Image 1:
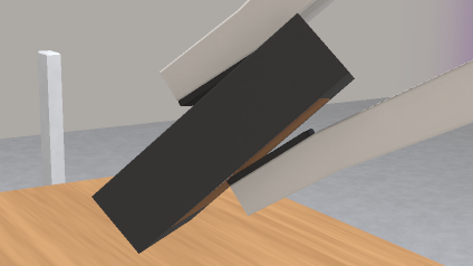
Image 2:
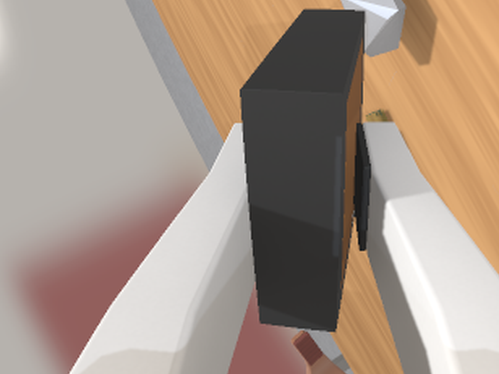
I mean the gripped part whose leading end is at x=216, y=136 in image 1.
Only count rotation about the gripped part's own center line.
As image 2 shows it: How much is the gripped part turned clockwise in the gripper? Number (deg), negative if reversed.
9
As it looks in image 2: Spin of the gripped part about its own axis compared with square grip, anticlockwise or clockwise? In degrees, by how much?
Clockwise, 9 deg
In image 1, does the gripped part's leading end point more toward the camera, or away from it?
Toward
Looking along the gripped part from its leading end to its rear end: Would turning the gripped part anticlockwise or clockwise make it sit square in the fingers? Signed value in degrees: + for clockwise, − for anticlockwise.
9
